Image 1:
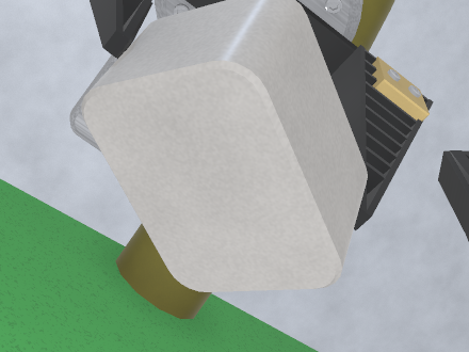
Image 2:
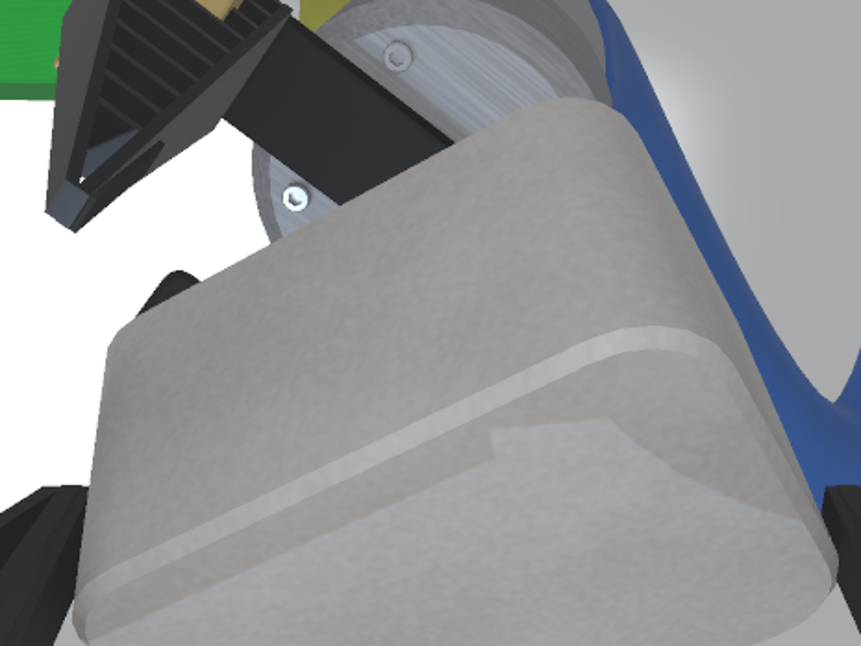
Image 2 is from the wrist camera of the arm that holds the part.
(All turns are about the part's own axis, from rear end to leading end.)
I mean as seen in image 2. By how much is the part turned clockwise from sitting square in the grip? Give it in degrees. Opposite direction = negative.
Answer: -29
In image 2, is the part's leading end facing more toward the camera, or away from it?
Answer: away
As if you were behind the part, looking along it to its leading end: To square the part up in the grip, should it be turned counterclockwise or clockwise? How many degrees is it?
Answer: clockwise, 29°
